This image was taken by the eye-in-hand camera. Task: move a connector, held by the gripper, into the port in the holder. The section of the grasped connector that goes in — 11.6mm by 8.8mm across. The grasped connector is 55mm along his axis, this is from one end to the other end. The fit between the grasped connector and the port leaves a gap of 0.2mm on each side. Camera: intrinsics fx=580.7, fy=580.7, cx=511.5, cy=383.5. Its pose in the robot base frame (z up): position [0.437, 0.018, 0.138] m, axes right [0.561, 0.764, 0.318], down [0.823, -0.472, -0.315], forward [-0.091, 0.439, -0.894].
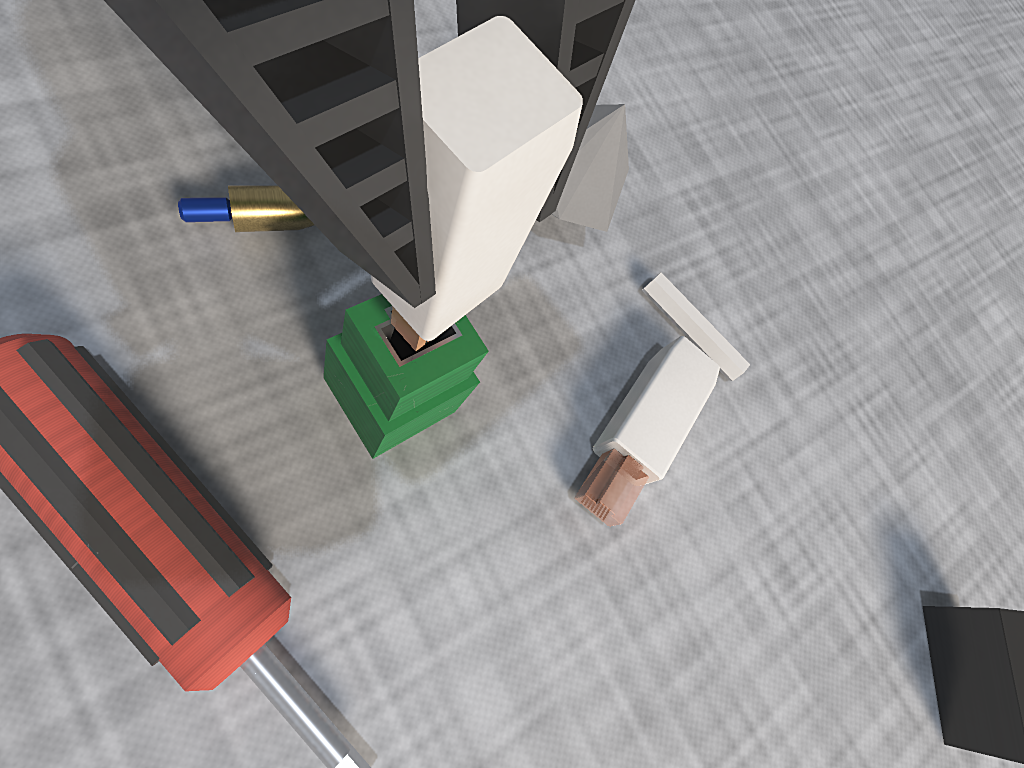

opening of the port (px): (419, 331)
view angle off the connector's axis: 22.8°
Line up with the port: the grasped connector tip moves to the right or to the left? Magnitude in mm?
left, 0.6 mm
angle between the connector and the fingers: 23.2°
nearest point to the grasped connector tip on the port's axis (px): (423, 320)
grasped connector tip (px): (428, 318)
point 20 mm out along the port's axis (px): (442, 279)
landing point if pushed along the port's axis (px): (423, 328)
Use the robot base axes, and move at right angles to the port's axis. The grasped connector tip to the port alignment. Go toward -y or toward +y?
-y
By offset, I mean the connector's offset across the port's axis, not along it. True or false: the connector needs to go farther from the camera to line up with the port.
False
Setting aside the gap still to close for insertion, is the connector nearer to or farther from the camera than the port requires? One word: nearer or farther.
farther
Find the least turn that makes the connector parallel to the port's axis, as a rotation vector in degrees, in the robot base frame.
[-6, 0, 0]
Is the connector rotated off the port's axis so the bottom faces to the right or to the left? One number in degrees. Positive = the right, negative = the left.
3.6
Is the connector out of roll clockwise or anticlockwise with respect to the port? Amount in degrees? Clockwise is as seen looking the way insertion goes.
anticlockwise, 9.6°
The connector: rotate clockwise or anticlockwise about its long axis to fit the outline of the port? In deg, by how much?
clockwise, 9.6°
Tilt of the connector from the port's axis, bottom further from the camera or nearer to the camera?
further
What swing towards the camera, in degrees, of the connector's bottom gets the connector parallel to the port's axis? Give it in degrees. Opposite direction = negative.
4.6
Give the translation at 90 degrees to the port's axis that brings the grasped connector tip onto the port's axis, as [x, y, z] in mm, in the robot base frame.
[0.0, -1.0, 0.0]
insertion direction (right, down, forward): [-0.32, 0.32, 0.89]
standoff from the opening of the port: 4.5 mm
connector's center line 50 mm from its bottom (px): (480, 125)
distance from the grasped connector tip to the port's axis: 1.0 mm
